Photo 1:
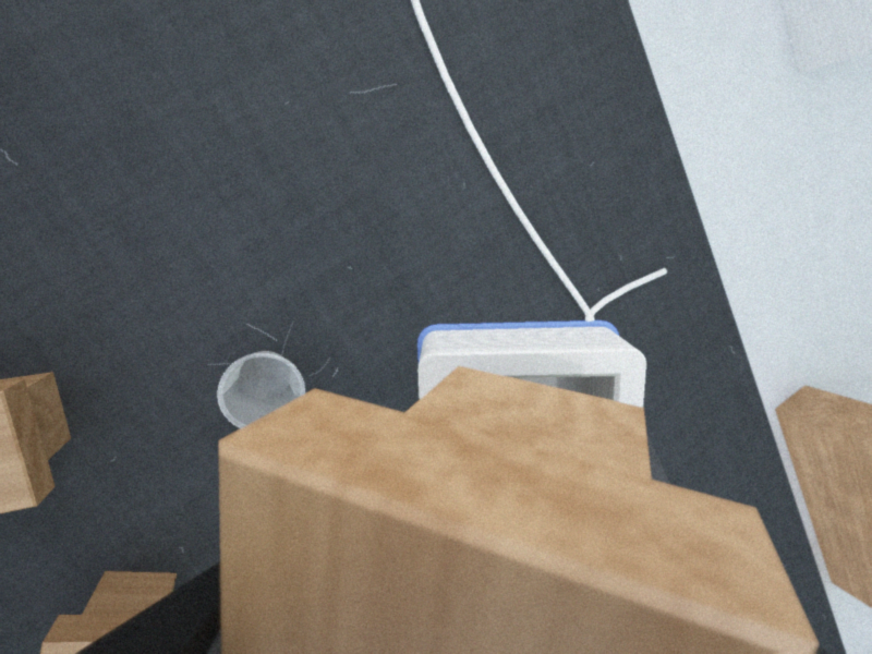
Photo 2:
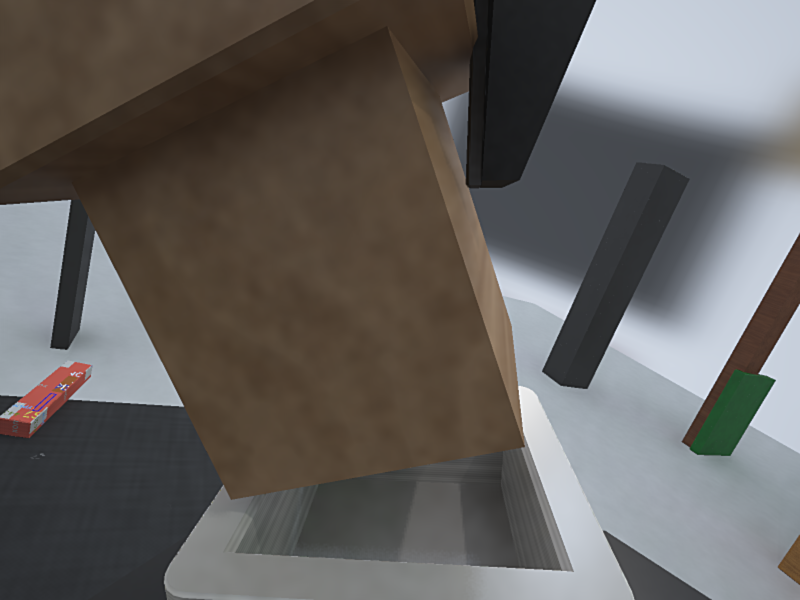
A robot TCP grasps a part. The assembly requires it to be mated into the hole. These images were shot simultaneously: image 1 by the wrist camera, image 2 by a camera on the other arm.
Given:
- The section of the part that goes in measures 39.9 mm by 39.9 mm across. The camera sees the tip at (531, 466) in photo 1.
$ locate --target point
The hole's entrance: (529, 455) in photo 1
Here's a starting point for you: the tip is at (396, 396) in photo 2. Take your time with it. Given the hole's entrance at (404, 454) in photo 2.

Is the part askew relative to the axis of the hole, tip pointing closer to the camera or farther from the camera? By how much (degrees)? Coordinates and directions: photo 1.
Farther, 8 degrees
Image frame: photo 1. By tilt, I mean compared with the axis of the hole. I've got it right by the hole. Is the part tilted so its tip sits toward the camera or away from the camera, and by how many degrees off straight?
Tip away from the camera, 8°
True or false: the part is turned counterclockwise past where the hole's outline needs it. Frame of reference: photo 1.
False
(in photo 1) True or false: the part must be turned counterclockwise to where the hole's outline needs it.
True
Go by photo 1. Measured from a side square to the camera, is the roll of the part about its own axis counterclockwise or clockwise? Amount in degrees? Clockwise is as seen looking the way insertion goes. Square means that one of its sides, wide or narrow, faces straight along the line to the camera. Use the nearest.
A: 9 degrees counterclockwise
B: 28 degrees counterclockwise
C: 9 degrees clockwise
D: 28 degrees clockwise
A
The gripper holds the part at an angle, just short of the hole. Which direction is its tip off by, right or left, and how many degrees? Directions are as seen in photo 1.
Right, 18 degrees
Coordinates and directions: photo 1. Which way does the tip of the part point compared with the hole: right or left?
Right
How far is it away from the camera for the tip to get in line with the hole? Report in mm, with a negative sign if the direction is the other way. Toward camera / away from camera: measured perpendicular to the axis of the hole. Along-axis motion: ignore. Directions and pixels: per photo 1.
2.7
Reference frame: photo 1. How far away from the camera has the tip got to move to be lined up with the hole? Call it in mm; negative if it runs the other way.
2.7
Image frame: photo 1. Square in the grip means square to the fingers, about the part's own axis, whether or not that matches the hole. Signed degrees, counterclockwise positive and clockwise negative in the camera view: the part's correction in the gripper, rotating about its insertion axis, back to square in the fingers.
7°
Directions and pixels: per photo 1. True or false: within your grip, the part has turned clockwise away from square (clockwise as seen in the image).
True
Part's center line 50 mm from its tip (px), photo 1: (464, 645)
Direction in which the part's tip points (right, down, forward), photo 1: [0.36, -0.20, 0.91]
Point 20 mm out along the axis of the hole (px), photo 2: (403, 341)
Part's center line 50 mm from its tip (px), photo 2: (277, 89)
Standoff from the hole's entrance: 9.3 mm
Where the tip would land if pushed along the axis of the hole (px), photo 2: (397, 445)
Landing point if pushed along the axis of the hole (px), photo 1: (524, 446)
